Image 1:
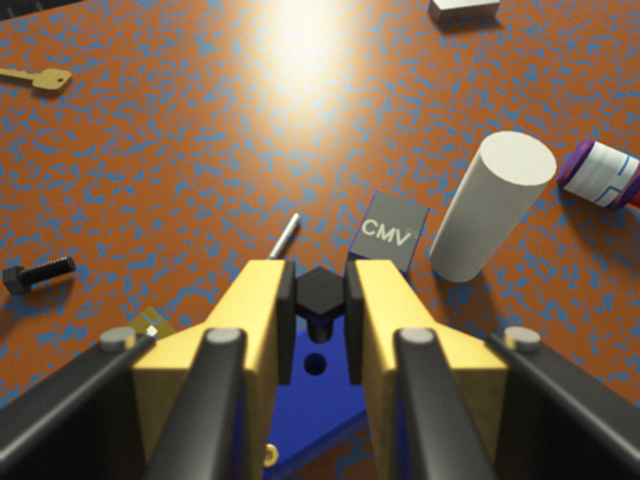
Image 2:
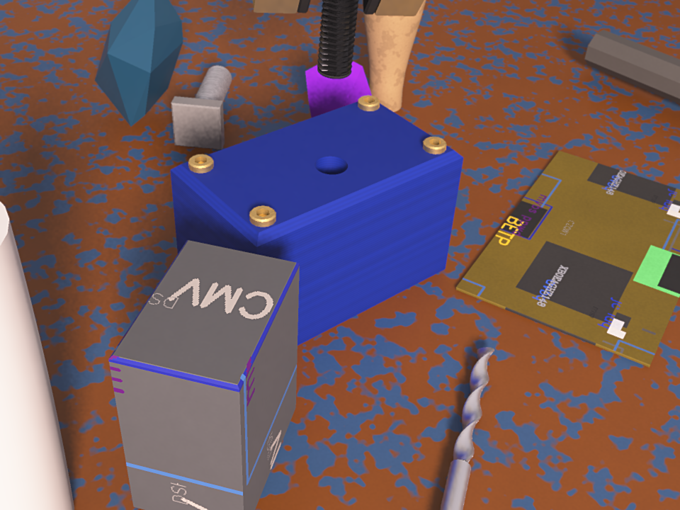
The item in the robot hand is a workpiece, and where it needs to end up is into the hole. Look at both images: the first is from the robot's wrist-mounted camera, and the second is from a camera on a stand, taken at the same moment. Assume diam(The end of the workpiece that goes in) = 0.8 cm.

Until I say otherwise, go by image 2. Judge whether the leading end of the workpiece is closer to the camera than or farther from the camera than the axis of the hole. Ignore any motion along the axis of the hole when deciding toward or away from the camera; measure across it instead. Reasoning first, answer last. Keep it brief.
Image 2: bottom at (334, 71), hole at (331, 165)
Image 1: bottom at (320, 331), hole at (315, 364)
Let g be the gap along the axis, d the offset away from image 2's camera, and s the offset to the right in image 2
s ≈ -0.4 mm
In image 2 it looks 21.0 mm out along the axis: 0.84 g + 0.55 d = 21.0
In image 1 it looks 9.3 mm out along the axis: 0.29 g - 0.96 d + 0.08 s = 9.3
Solving: g = 26.2 mm, d = -1.8 mm
=> Closer
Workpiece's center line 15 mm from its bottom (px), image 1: (320, 311)
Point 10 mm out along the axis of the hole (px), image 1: (316, 355)
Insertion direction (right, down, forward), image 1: [-0.04, 0.54, 0.84]
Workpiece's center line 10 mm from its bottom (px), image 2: (337, 29)
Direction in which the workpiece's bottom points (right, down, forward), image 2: [-0.09, 0.78, 0.62]
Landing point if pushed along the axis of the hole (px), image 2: (329, 169)
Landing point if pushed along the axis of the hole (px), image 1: (317, 359)
